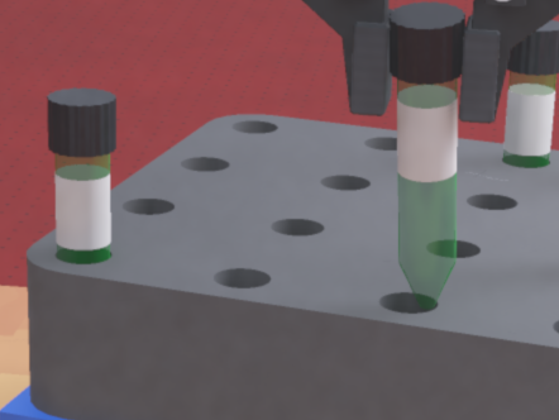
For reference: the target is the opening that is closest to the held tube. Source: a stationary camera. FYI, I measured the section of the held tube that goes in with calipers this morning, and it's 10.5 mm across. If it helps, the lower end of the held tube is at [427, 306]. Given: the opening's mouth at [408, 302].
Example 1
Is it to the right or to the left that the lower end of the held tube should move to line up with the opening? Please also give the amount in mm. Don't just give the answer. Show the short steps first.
Lower end at [427, 306], opening at [408, 302]
Gap along the axis ≈ 0.4 mm
Pushed straight in, it lands at [427, 307]
Its miss has a component of 18.7 px to the right
Scale that way ≈ 5.33 px/mm
Offset = 18.7 / 5.33 = 3.5 mm
=> Left, 3.5 mm
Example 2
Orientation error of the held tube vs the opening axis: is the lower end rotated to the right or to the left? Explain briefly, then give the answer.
Lower end at [427, 306]
50 mm back along its center line: [427, 54]
If it were straight, that would be at [443, 42]
The difference has a component of 15.6 px to the left
At about 5.7 px/mm, that's 15.6 / 5.7 = 2.7 mm
Its rear end leans asin(2.7 / 50) = 3° that way, so its lower end points to the right
=> Right
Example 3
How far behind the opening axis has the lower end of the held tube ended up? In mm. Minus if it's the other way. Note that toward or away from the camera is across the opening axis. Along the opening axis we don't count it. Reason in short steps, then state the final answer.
Lower end at [427, 306], opening at [408, 302]
Gap along the axis ≈ 0.4 mm
Pushed straight in, it lands at [427, 307]
Its miss has a component of 4.0 px toward the viewer
Scale that way ≈ 1.89 px/mm
Offset = 4.0 / 1.89 = 2.1 mm
=> -2.1
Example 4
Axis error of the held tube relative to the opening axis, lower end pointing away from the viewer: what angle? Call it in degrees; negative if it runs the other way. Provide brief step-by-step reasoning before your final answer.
If it were straight, the held tube would be seen about 69° from end-on
It's seen about 61° from end-on
Its rear end leans 69 - 61 = 8° toward the viewer, so its lower end points away from the viewer
=> 8
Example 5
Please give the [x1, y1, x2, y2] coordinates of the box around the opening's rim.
[379, 292, 437, 313]
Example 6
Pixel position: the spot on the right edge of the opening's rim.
[438, 304]
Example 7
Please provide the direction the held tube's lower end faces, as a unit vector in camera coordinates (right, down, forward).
[0.03, 0.85, 0.53]
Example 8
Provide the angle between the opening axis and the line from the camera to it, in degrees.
69 deg
